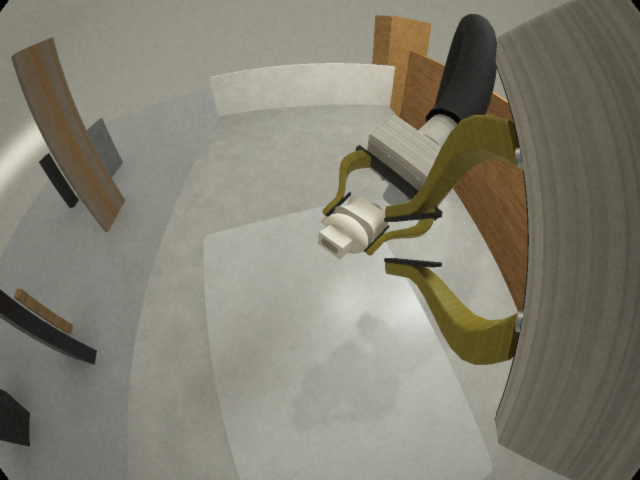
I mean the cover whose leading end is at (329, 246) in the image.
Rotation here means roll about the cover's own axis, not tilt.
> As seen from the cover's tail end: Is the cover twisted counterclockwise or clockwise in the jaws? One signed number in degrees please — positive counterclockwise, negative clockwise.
-13

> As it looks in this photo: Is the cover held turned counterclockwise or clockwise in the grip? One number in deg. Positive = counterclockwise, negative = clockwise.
13
